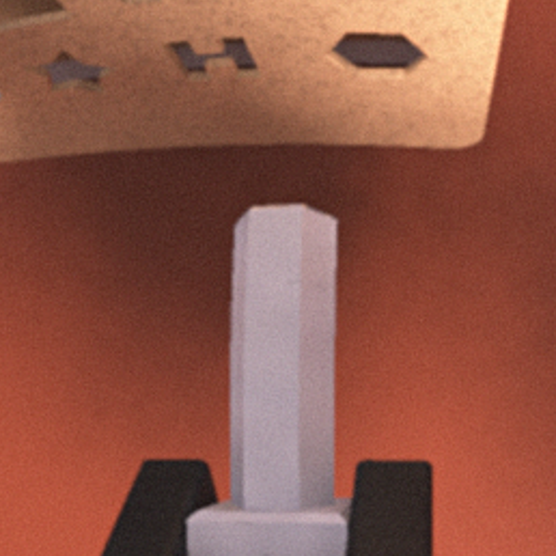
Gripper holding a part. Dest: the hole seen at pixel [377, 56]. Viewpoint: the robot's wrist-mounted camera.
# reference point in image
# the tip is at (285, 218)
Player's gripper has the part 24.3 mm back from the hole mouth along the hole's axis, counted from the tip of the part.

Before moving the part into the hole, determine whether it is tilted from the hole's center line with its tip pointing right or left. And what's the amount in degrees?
Left, 3.4 degrees

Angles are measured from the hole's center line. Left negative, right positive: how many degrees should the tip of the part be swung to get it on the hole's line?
3.4°

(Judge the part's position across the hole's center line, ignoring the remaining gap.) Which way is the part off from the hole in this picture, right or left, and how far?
Left, 10.2 mm

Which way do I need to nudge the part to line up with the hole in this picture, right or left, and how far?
Right, 10.2 mm

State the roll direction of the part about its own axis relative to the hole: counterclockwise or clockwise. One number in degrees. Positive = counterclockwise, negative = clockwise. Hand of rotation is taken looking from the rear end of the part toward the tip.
0.0

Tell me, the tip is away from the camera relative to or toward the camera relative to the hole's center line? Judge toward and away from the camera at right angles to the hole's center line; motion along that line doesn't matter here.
Away

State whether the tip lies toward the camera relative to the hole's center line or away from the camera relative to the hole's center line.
Away
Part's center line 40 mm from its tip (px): (282, 518)
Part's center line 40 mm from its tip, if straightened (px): (264, 517)
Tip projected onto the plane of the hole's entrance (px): (304, 62)
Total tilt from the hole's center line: 3.4 degrees
